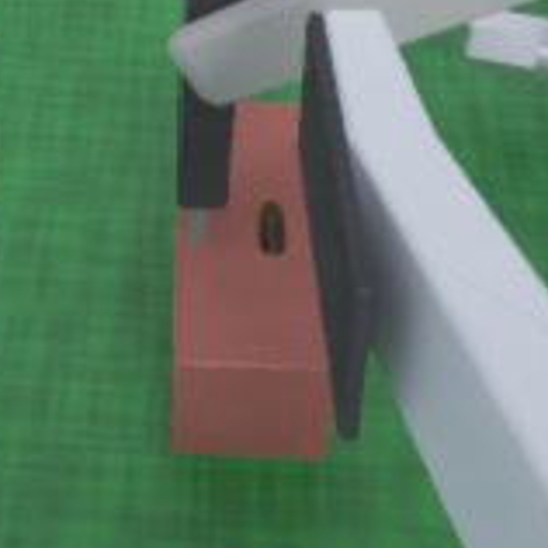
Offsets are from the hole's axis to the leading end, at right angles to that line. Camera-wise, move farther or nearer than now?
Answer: Farther
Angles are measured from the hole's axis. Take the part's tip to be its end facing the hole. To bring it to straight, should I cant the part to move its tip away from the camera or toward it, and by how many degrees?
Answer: Tip away from the camera, 4°
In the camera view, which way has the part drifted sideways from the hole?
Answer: To the left
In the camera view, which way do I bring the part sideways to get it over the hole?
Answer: To the right
